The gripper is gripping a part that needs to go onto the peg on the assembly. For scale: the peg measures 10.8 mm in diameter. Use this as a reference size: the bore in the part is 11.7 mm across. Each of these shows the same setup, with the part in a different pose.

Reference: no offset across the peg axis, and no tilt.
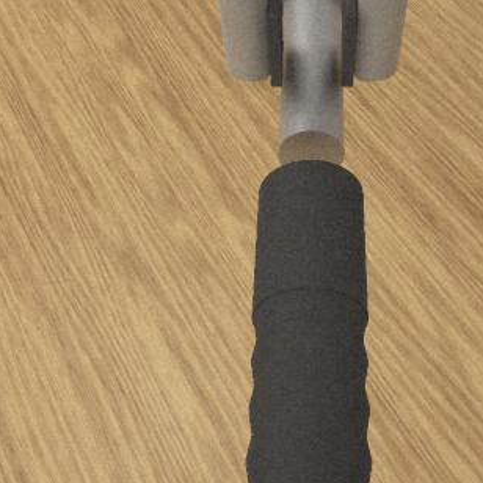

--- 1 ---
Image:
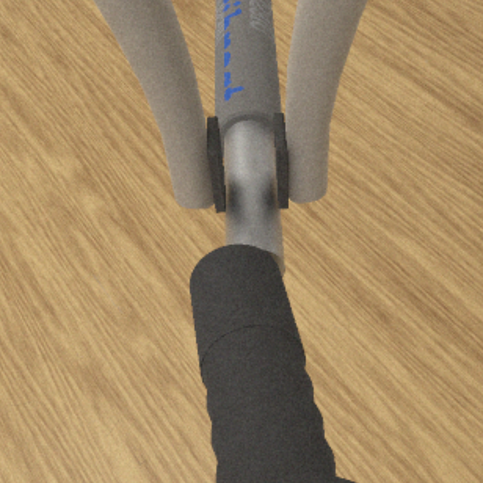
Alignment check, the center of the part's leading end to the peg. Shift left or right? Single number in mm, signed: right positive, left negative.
3.6
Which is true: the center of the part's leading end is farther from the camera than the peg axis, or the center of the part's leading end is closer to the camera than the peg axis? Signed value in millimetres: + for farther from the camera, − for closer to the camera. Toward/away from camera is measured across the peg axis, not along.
-0.1
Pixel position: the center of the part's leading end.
(235, 282)
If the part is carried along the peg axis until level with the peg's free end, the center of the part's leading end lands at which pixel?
(235, 270)

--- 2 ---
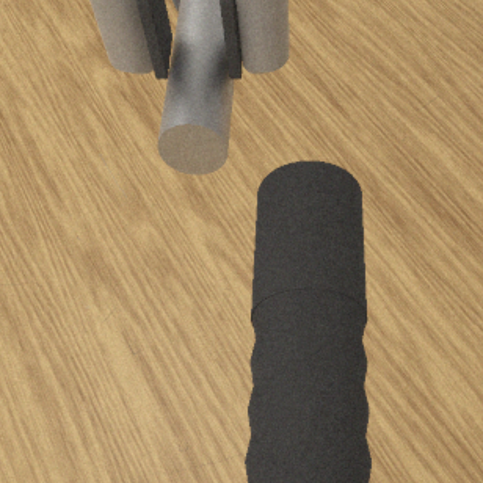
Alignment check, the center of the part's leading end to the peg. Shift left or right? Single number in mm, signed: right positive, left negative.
-18.5
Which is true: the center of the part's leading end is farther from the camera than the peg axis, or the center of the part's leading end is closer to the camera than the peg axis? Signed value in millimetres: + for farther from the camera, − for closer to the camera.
3.3
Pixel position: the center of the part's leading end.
(309, 196)
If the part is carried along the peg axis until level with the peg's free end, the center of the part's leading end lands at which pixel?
(309, 174)

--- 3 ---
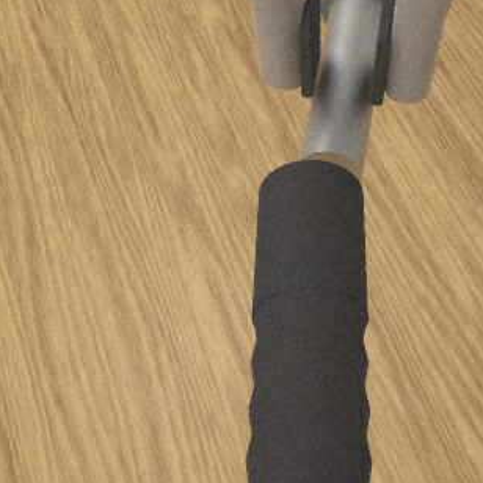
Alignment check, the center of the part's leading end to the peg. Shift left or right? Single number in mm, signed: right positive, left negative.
2.3
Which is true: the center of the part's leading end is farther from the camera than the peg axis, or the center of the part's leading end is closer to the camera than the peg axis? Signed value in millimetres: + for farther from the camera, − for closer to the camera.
-3.4
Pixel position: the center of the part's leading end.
(310, 195)
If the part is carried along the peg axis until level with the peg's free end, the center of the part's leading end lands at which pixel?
(318, 157)

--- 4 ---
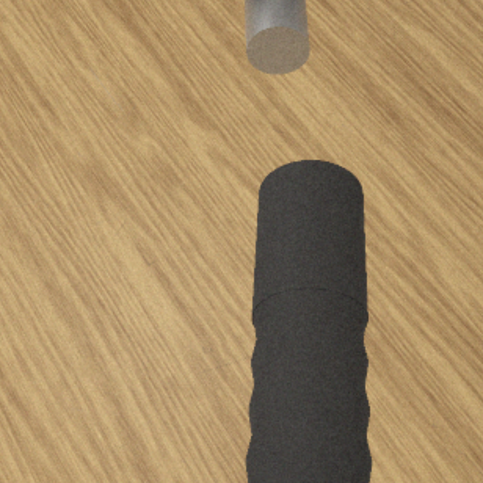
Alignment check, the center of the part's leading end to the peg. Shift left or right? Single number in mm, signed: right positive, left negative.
-3.6
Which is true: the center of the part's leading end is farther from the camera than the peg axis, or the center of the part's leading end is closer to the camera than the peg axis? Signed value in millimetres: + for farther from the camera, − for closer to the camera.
1.8
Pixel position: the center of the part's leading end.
(310, 195)
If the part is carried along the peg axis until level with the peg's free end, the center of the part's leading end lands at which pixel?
(299, 57)

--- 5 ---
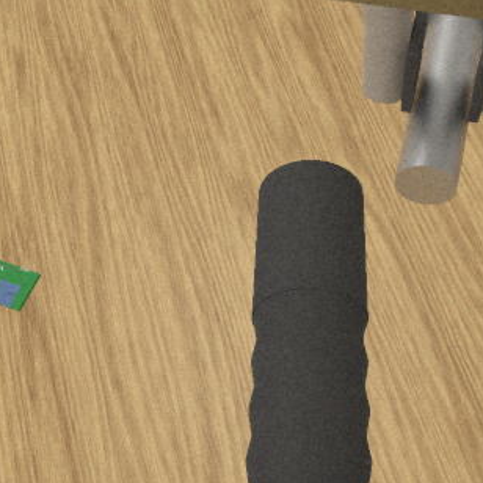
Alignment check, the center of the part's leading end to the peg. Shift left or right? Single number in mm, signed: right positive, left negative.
17.8
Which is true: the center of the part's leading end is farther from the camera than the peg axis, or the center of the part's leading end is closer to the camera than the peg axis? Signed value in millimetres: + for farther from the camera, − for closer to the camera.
-8.7
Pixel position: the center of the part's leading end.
(310, 195)
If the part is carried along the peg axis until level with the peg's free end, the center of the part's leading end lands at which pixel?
(328, 131)
